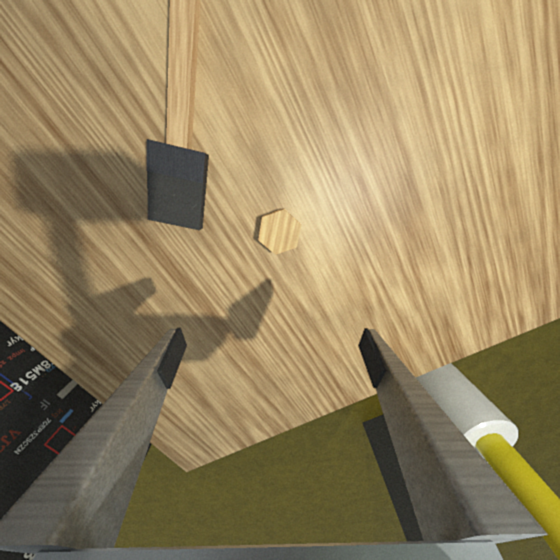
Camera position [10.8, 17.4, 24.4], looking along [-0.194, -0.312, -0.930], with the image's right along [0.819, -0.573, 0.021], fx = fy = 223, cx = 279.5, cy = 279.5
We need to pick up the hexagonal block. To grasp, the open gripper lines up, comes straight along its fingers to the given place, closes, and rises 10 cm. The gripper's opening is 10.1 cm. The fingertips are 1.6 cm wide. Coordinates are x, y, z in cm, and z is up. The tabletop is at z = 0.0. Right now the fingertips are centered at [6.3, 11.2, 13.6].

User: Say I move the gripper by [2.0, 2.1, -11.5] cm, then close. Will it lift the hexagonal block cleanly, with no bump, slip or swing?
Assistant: No.

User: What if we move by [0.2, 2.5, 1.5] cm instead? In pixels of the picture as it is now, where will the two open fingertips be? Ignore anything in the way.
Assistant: [136, 317] and [350, 318]

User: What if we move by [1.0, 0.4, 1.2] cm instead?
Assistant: [184, 336] and [382, 336]
